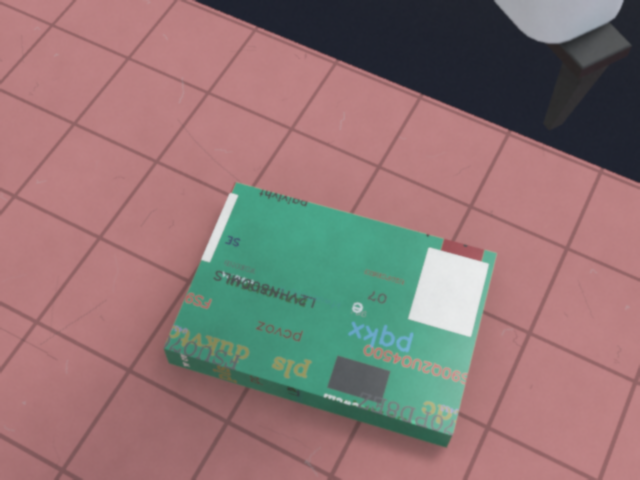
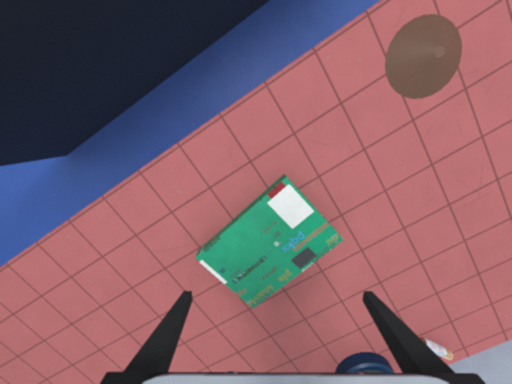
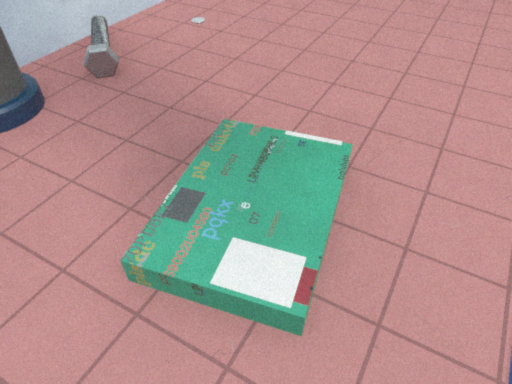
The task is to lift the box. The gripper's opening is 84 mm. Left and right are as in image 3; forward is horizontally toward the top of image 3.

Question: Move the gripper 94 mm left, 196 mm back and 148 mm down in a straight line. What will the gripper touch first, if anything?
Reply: Nothing
